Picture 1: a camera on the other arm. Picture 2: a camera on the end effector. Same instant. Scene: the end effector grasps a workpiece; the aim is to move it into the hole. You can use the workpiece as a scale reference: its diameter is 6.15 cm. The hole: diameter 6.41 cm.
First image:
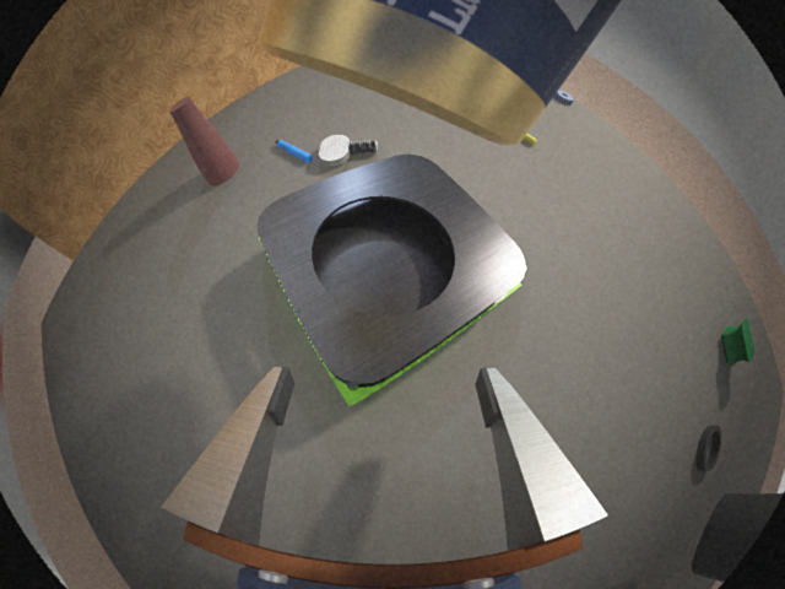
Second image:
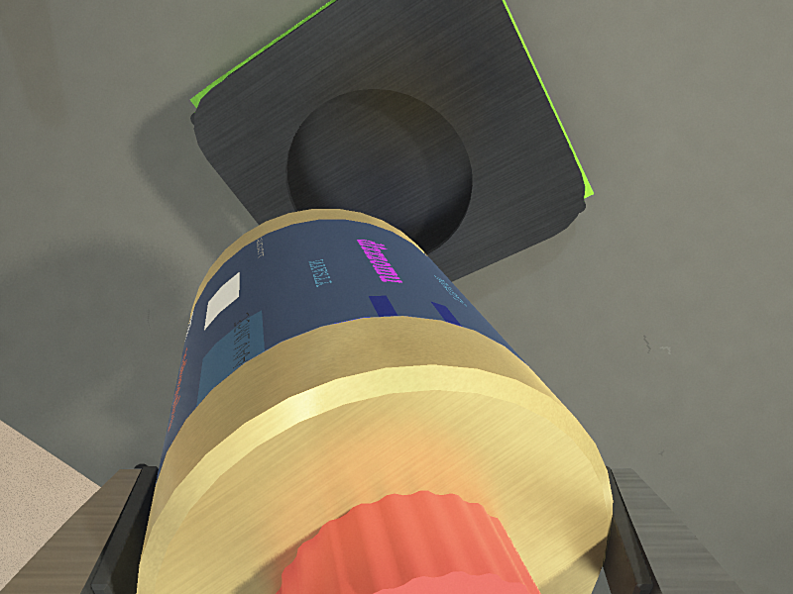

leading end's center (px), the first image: (393, 79)
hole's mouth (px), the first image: (384, 247)
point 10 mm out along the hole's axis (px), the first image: (386, 233)
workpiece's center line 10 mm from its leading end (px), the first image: (413, 43)
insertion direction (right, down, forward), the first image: [-0.11, 0.43, 0.90]
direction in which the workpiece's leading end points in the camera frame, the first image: [-0.41, 0.58, 0.71]
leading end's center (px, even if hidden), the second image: (323, 330)
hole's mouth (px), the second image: (378, 184)
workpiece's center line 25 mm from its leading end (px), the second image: (338, 381)
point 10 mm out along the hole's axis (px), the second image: (374, 197)
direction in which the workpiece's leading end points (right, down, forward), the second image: [-0.23, -0.37, 0.90]
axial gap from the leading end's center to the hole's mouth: 75 mm
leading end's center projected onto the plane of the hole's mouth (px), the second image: (365, 198)
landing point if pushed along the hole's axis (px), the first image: (374, 257)
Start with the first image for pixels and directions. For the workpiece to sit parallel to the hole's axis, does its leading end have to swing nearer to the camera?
no
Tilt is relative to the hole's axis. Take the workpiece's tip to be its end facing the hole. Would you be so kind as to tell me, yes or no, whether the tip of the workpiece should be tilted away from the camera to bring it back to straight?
Yes
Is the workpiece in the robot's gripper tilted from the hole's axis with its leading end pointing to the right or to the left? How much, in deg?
17 deg left
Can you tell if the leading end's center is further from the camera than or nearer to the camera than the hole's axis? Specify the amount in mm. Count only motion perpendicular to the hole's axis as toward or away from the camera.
6 mm nearer
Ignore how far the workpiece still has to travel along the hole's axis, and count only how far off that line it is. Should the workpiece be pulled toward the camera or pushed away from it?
pushed
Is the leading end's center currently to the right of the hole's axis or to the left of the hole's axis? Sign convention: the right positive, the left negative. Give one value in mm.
-4
